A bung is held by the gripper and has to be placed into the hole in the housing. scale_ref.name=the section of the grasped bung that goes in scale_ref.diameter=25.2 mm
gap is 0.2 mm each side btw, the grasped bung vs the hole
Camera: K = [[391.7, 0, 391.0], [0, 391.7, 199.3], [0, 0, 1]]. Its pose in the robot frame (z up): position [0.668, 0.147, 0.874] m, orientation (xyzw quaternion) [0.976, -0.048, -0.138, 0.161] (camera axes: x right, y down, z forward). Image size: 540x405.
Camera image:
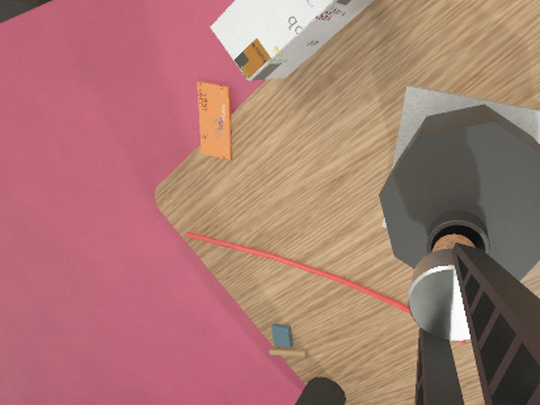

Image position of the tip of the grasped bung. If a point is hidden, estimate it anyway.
x=454, y=253
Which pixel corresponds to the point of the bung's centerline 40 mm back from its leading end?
x=452, y=305
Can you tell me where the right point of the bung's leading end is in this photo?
x=476, y=253
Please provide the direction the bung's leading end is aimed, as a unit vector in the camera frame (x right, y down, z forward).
[0.16, -0.38, 0.91]
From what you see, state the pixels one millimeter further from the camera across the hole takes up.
1.9
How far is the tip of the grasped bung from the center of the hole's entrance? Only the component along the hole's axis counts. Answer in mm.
0.5 mm
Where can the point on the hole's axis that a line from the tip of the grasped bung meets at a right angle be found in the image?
x=457, y=249
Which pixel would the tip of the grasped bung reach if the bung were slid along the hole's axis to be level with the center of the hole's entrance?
x=454, y=252
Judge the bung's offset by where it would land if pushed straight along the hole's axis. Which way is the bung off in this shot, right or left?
It's off to the left.
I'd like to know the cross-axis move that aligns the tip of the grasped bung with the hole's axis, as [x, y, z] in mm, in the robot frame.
[1.8, 1.6, -0.1]
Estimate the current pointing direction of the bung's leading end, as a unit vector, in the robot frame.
[-0.08, 0.07, -0.99]
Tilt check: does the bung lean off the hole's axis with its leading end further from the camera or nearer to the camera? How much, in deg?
Nearer, 2.1°
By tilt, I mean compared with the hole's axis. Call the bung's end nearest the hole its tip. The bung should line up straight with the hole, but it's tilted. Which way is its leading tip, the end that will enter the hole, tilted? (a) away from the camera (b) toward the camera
b
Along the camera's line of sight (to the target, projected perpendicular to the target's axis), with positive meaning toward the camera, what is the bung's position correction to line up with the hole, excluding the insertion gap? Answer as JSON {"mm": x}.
{"mm": 1.8}
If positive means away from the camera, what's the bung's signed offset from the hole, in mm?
+1.8 mm
